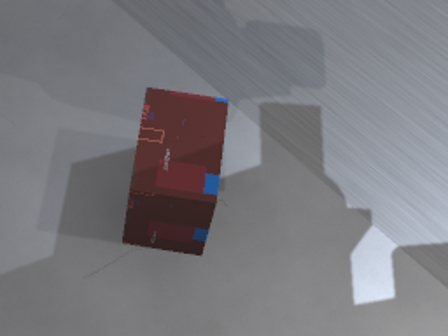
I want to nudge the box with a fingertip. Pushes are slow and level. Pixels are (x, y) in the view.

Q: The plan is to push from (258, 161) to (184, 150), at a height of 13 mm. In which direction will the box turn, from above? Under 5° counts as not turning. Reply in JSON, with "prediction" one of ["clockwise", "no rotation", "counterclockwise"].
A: {"prediction": "counterclockwise"}
